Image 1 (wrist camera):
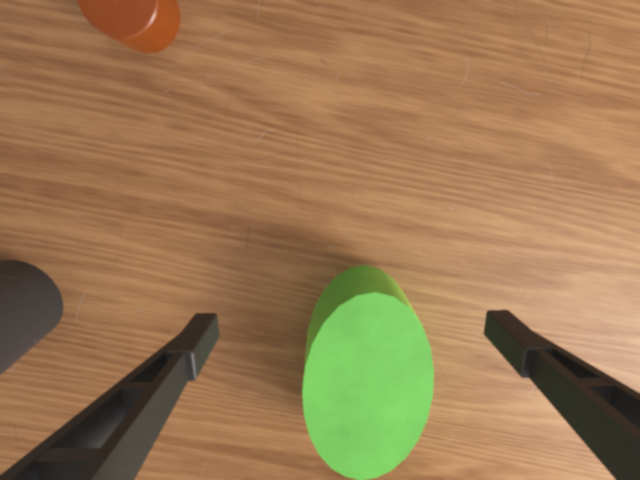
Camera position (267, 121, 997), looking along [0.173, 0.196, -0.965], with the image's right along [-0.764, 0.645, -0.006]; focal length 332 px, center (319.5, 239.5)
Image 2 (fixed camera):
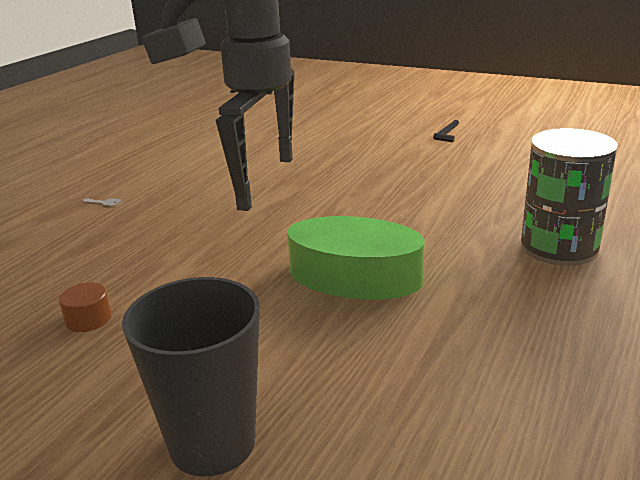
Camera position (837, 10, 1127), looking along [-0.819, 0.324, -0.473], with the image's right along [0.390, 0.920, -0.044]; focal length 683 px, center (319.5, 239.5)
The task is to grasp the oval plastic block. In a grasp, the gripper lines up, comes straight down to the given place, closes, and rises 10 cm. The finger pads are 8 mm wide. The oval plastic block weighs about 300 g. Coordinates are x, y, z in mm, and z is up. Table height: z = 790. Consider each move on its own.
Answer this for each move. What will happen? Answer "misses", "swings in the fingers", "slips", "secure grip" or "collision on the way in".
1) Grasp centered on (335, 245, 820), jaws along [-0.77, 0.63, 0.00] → secure grip
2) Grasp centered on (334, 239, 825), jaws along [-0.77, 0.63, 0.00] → secure grip
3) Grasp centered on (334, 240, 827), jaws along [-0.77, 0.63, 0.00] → secure grip
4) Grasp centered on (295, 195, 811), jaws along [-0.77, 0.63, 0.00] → slips
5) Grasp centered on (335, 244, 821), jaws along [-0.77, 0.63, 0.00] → secure grip
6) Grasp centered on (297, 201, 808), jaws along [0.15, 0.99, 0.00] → collision on the way in
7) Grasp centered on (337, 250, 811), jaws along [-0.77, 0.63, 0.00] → secure grip
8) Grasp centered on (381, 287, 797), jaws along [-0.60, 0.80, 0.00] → slips
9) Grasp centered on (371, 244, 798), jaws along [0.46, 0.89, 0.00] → collision on the way in
